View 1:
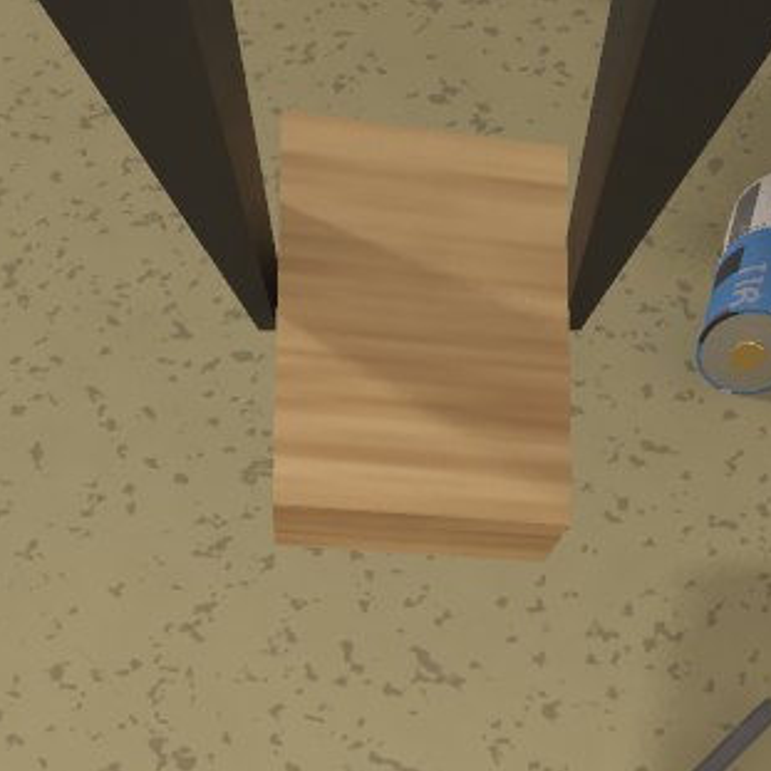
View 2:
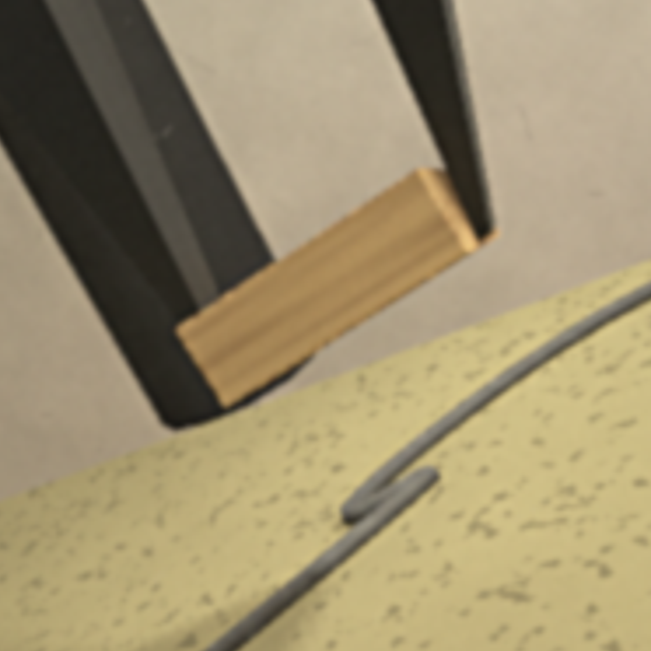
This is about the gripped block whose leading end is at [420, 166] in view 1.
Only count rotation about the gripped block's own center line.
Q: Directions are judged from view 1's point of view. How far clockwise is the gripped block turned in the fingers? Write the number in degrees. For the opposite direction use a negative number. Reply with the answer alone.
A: 8.2

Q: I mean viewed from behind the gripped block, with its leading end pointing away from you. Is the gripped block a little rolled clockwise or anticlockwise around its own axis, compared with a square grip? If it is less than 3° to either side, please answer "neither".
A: Clockwise
